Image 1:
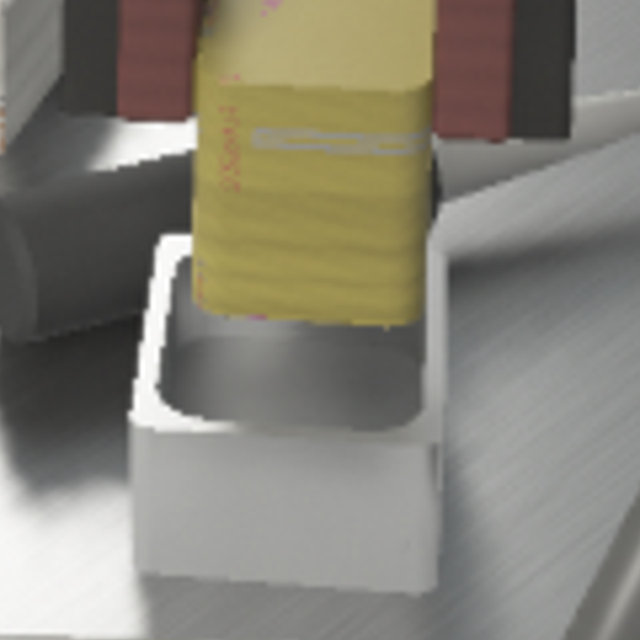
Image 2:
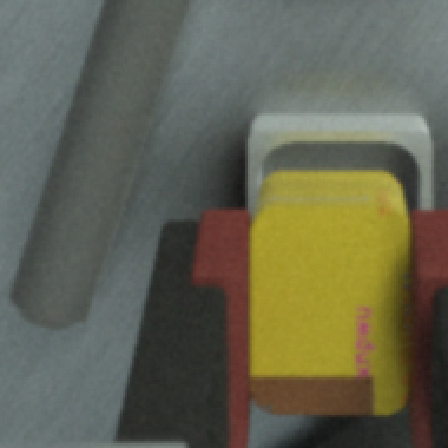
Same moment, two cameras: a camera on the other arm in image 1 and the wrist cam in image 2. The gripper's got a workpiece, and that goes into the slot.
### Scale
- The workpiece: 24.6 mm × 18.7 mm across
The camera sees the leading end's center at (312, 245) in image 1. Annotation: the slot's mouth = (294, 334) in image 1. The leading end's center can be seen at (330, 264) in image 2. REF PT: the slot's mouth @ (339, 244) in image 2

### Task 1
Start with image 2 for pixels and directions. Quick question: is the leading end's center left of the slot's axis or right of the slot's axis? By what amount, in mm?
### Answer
Left, 1.3 mm

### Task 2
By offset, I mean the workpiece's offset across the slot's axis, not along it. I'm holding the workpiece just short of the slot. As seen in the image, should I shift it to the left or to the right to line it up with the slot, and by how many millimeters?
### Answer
To the right, 1.3 mm
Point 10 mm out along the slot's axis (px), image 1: (297, 228)
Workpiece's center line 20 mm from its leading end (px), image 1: (318, 27)
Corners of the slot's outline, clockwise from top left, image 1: (177, 242), (427, 257), (423, 435), (150, 416)
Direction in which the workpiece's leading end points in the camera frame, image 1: [0.01, 0.95, 0.32]
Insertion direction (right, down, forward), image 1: [0.01, 0.94, 0.33]
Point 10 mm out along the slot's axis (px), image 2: (340, 262)
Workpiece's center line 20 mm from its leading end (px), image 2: (330, 309)
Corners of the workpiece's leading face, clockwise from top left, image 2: (257, 170), (402, 170), (402, 359), (257, 359)
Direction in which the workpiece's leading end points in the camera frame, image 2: [0.00, -0.02, 1.00]
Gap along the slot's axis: 8.1 mm
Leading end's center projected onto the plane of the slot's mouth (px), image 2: (330, 249)
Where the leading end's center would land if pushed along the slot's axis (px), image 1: (310, 330)

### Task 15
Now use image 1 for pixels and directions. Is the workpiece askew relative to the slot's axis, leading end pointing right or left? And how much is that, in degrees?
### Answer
0 deg
